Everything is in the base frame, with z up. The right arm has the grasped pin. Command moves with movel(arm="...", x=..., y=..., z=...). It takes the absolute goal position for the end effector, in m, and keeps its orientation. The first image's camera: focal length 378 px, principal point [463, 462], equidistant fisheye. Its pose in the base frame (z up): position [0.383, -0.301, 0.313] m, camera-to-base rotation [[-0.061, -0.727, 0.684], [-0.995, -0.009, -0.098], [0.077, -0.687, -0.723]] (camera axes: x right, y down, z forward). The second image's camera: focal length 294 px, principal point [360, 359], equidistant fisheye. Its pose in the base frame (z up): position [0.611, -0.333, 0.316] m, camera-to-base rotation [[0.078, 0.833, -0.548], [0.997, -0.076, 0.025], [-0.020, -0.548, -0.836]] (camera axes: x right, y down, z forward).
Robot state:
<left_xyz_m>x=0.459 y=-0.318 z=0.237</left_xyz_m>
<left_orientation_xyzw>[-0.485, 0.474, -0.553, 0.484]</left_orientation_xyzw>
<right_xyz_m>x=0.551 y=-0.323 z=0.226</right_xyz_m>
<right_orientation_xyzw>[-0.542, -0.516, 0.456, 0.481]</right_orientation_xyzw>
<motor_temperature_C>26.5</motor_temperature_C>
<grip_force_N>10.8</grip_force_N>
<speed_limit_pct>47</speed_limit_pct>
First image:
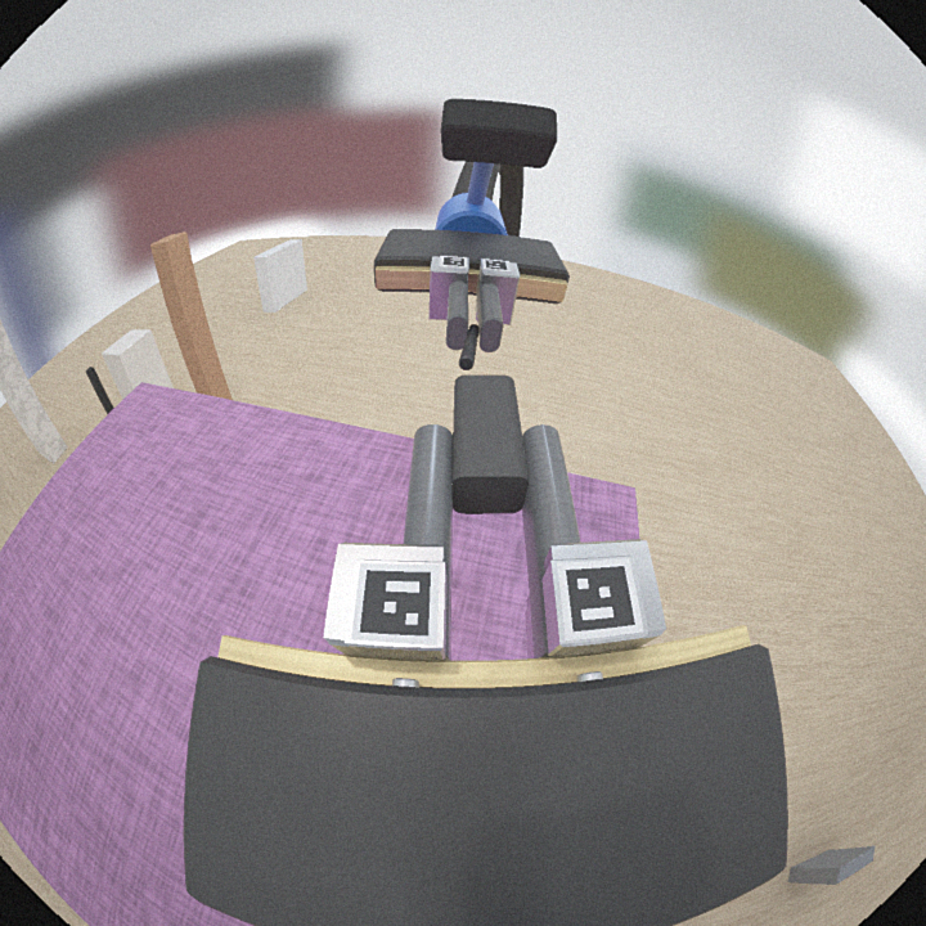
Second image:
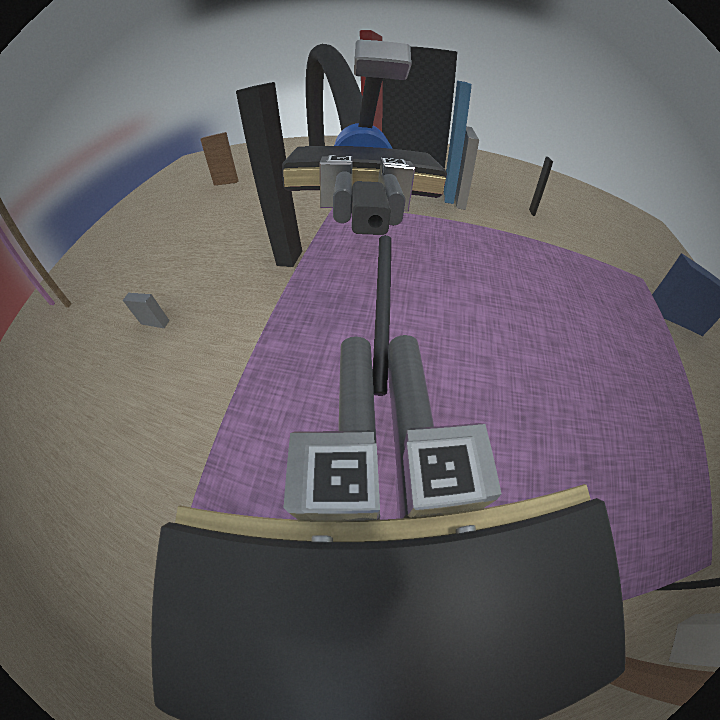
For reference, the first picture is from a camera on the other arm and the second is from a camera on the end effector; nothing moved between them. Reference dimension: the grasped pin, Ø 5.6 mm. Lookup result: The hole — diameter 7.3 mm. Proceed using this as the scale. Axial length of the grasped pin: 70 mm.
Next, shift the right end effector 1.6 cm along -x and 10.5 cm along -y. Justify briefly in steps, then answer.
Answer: Now at x=0.551 y=-0.323 z=0.226
Move by x=-0.016 y=-0.105 z=0.000
x: 0.551 - 0.016 = 0.535
y: -0.323 - 0.105 = -0.428
z: 0.226 + 0.000 = 0.226
=> movel(arm="right", x=0.535, y=-0.428, z=0.226)
